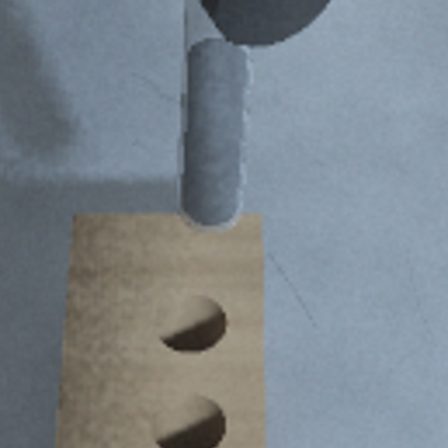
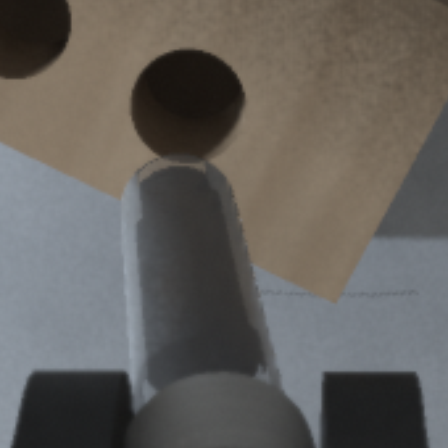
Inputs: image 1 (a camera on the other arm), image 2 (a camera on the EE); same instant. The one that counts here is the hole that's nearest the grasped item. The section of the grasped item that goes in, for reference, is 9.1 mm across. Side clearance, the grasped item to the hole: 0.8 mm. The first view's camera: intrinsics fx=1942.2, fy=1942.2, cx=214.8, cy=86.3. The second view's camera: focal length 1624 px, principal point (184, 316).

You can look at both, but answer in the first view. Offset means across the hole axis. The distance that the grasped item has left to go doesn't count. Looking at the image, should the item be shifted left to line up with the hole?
Yes
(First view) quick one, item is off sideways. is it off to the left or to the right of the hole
to the right
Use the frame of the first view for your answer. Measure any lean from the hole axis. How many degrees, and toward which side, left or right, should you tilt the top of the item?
3 degrees, left
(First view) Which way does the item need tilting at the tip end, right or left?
Right
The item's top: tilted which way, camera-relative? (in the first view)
Away from the camera.
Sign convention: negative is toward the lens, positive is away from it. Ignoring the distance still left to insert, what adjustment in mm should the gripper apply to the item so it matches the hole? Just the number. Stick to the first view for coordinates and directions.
-1.3
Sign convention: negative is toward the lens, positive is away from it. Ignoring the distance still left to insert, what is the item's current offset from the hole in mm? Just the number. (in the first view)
1.3
